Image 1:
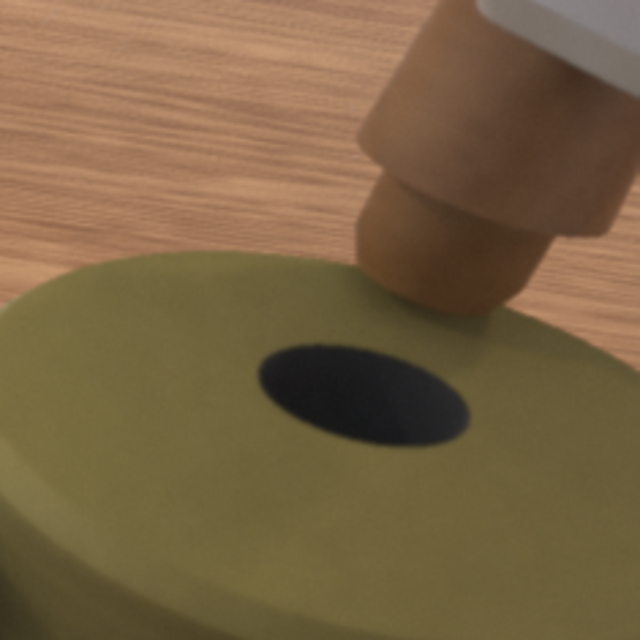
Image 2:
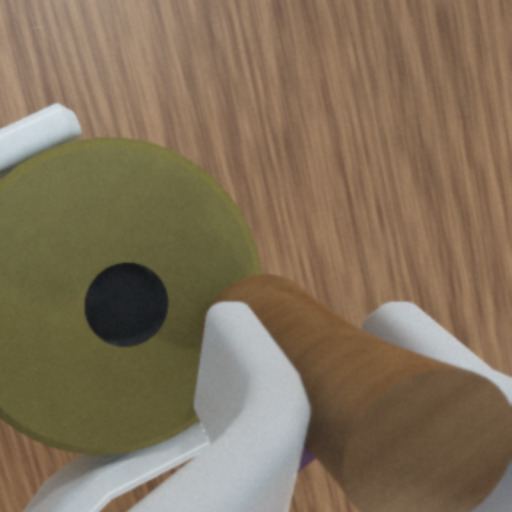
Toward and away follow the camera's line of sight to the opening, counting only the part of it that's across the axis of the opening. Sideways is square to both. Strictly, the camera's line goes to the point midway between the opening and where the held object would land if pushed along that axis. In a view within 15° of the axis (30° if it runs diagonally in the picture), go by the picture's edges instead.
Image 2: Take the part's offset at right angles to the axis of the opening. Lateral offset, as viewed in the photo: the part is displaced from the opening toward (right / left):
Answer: Right
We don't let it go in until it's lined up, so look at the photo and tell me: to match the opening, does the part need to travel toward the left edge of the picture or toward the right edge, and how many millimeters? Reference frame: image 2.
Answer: Toward the left edge, 15.1 mm
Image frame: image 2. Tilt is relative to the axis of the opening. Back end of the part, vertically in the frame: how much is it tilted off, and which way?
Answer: 8°, down
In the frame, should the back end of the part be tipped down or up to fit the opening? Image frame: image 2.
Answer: up
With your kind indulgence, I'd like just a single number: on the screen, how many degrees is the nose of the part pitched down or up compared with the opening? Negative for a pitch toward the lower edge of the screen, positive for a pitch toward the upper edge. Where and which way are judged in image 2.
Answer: +8°
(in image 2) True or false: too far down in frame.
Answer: True
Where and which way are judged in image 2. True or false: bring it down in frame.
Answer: False
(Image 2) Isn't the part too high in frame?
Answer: No
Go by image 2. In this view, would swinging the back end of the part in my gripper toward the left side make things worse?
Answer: No
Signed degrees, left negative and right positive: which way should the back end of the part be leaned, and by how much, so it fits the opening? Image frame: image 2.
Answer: -4°
